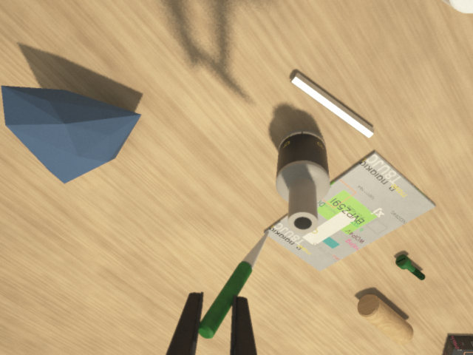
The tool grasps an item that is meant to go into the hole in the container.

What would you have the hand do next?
Swing the item's tail end 16 degrees right and 10 degrees away from the camera, pivoting on its tip. Move the item 0.0181 m right and 0.0025 m away from the camera. Then slide it straight in.
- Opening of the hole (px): [302, 223]
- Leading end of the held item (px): [268, 232]
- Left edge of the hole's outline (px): [293, 222]
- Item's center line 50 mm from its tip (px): [224, 300]
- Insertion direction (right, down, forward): [0.14, -0.60, 0.78]
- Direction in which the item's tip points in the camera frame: [0.42, -0.43, 0.80]
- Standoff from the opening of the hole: 0.0106 m
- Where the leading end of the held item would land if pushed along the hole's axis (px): [269, 217]
